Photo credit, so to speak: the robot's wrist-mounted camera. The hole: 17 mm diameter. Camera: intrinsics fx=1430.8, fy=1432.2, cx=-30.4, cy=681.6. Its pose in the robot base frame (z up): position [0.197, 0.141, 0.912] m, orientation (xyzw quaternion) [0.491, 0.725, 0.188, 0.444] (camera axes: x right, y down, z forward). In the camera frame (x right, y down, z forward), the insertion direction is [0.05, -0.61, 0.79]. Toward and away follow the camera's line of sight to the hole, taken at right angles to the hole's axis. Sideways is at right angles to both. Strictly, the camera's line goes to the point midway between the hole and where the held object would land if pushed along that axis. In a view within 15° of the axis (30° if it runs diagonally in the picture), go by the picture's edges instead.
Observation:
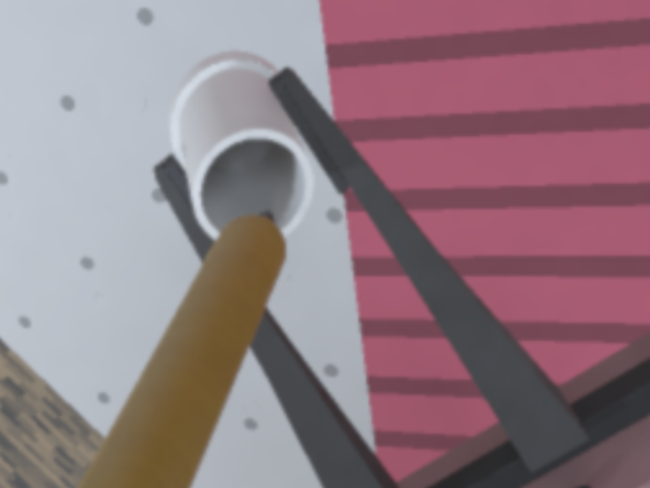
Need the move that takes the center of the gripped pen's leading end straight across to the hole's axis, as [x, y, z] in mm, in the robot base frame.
[-0.2, -1.6, 0.6]
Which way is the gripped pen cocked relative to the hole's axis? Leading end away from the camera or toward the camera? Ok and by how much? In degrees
8.3° away
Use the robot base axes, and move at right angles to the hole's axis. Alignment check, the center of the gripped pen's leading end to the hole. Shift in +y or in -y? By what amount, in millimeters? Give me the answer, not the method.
2 mm -y
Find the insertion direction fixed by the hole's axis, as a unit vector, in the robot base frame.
[0.32, -0.35, -0.88]
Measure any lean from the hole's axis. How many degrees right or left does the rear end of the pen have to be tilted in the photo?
12.2° right.
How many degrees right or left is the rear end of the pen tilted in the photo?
12.2° left.
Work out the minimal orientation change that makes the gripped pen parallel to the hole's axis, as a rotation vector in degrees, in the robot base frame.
[-14, -1, -5]
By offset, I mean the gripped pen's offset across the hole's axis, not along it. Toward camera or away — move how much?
1 mm toward the camera.
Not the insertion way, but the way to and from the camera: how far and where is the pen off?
1 mm too far from the camera
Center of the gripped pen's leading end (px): (268, 213)
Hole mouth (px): (252, 190)
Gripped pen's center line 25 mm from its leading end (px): (244, 262)
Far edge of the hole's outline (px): (267, 237)
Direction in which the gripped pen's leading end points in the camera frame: [0.30, -0.54, 0.78]
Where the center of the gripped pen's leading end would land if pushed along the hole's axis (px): (262, 193)
